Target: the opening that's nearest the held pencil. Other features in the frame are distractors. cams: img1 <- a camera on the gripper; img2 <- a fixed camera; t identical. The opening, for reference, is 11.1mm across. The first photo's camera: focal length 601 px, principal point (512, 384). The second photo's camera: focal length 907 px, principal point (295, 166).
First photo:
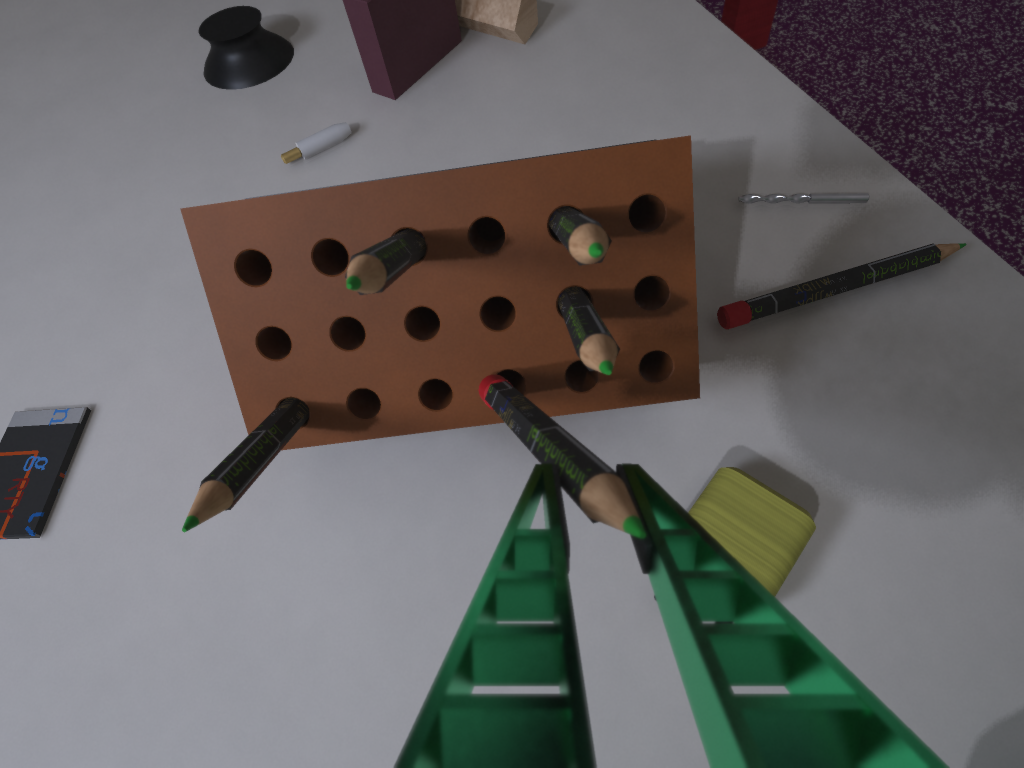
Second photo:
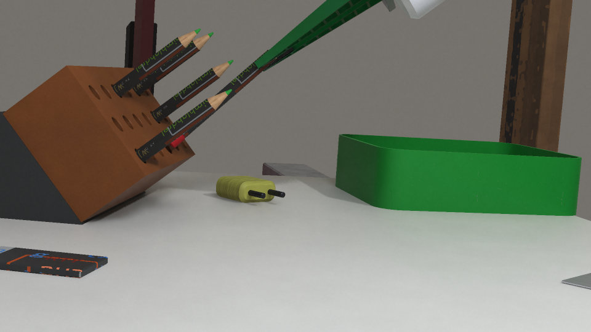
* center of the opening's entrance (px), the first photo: (508, 385)
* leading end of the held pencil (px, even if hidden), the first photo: (493, 388)
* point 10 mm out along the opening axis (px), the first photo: (508, 396)
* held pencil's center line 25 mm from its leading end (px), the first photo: (510, 405)
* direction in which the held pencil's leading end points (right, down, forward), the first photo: [-0.23, -0.19, 0.96]
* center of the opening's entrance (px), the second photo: (167, 147)
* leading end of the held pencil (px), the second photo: (169, 143)
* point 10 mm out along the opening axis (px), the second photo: (178, 138)
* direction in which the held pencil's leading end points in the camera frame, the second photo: [-0.74, 0.66, -0.12]
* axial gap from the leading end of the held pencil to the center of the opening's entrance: 3.7 mm
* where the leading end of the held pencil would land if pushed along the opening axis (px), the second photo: (165, 146)
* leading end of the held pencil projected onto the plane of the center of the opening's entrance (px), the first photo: (493, 385)

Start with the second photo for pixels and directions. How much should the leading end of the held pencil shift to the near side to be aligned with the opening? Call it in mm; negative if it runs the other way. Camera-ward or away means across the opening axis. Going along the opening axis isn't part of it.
-4.9

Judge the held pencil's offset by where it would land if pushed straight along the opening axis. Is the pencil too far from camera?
No

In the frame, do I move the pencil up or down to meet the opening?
down

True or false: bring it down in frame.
True

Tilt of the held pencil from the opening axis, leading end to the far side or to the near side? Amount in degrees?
15° to the near side

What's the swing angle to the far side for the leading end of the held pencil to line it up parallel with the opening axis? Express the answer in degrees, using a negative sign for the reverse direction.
15

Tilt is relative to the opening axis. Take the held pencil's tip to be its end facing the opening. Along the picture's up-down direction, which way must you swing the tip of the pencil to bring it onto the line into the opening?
Upward
